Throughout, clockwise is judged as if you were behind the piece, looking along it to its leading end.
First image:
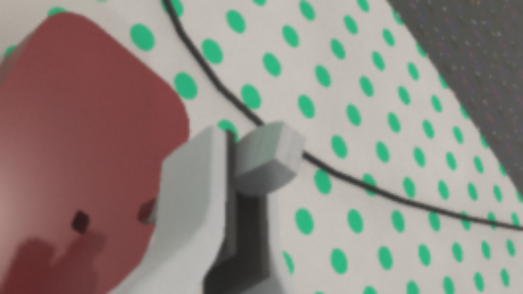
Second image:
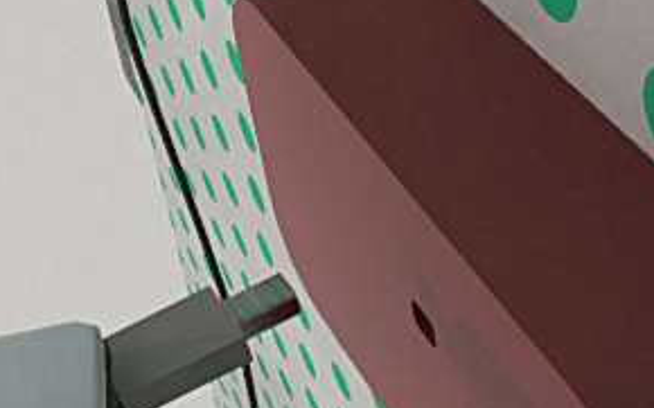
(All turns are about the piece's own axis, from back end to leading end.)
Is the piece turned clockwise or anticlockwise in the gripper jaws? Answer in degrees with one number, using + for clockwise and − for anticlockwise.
0
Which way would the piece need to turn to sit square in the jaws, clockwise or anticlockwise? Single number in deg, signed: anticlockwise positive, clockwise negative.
0
